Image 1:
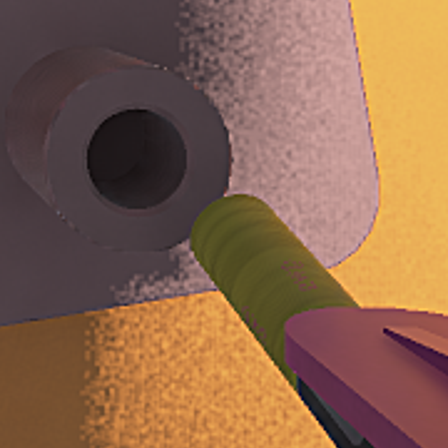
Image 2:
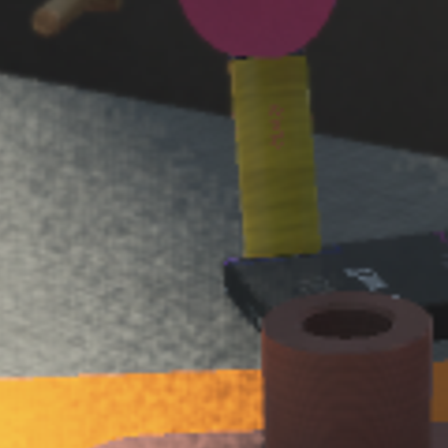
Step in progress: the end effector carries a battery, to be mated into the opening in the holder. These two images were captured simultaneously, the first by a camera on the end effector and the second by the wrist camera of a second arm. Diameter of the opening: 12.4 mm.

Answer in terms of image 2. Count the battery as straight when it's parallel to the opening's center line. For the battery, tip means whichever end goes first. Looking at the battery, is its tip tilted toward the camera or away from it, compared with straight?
toward
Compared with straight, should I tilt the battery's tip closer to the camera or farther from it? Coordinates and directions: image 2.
Farther from the camera.
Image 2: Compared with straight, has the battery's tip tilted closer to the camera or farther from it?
Closer to the camera.
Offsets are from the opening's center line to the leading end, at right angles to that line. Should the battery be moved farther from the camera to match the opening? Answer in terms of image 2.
No
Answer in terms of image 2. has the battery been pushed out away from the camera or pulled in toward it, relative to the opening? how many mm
pushed out away from the camera, 8 mm
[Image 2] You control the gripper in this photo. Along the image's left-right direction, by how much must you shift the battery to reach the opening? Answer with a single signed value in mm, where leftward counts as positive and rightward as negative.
-8 mm
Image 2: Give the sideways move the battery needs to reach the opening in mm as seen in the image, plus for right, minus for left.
+8 mm
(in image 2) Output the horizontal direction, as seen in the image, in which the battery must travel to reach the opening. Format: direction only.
right
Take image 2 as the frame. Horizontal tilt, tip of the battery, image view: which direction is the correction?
Left
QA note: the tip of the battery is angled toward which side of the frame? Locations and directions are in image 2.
Right
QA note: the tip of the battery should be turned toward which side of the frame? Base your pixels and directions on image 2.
Left
